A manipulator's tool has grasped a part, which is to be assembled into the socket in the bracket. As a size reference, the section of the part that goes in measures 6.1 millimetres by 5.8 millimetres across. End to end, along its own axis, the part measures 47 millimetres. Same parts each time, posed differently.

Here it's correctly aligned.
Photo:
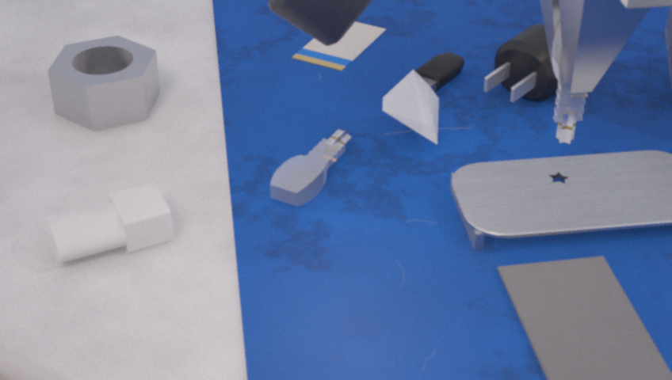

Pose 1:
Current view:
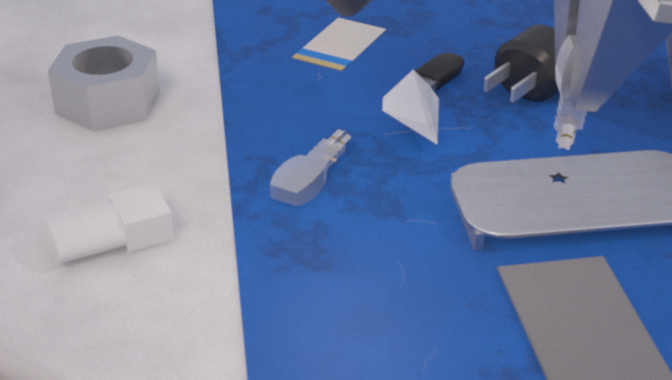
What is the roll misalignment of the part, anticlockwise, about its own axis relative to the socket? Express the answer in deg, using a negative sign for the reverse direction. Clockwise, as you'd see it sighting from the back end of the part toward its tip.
-3

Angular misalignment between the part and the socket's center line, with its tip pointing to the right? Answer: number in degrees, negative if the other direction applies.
-3

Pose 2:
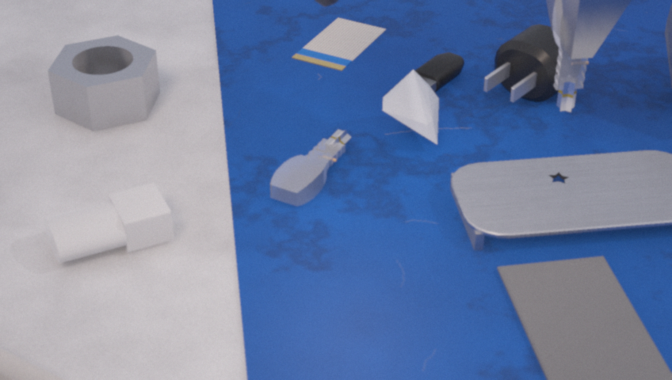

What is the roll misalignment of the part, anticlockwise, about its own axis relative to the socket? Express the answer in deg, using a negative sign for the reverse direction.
1

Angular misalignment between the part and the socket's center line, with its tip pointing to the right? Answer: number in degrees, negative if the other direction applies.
0

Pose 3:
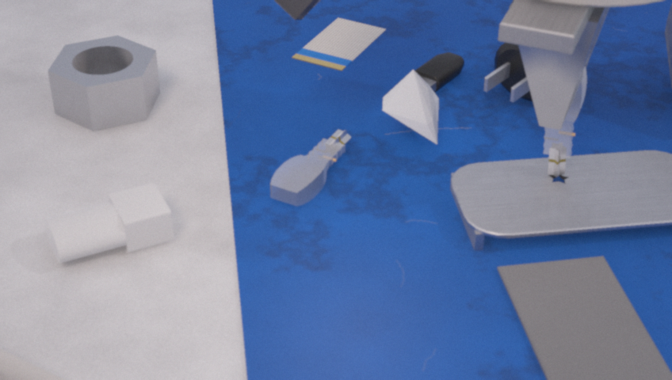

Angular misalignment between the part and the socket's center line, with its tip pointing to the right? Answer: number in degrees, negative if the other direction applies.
3

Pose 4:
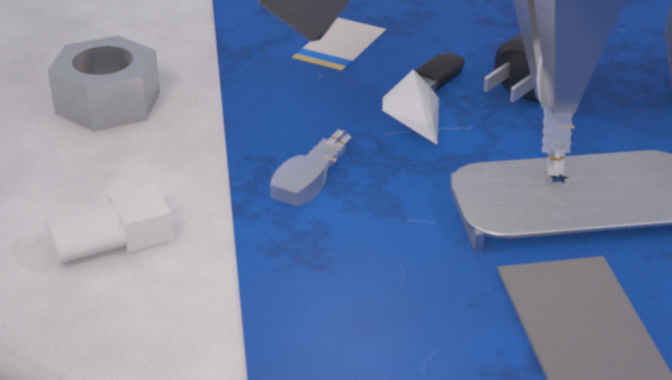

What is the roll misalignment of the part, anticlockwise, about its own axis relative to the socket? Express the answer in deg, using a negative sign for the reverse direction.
-12

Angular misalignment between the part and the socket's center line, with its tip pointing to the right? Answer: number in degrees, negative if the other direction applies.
5

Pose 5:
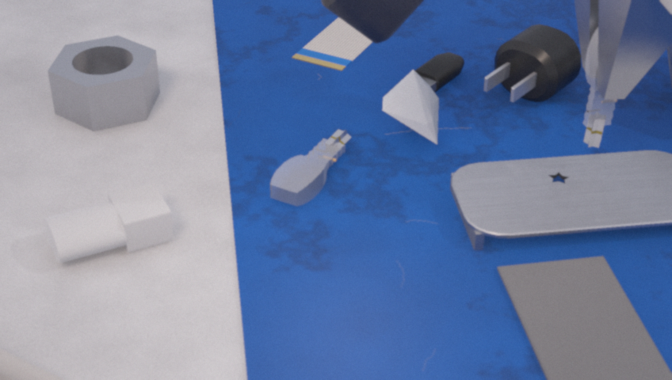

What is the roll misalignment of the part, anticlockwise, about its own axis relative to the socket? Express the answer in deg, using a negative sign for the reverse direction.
9

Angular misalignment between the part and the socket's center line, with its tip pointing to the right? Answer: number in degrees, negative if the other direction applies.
-3

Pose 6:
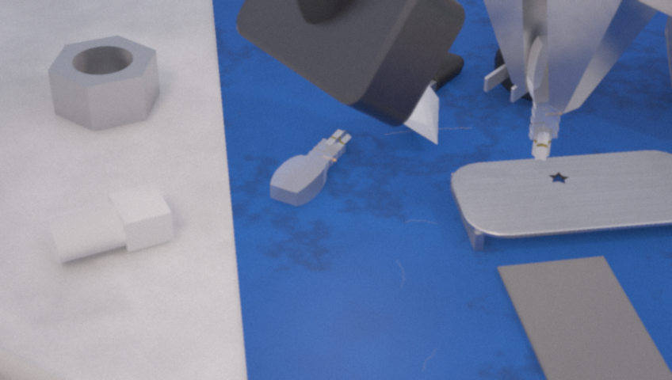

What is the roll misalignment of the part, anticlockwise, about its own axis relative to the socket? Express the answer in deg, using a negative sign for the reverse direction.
0

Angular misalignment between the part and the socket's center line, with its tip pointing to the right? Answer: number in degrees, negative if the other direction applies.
0

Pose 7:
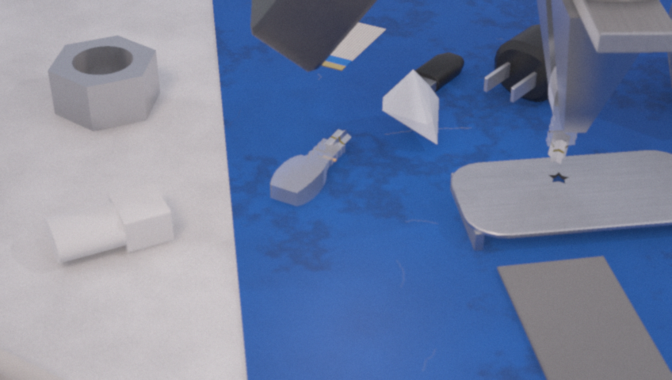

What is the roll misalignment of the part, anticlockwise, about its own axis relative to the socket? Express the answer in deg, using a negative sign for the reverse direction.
-3

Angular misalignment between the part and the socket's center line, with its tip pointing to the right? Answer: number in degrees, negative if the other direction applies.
-4
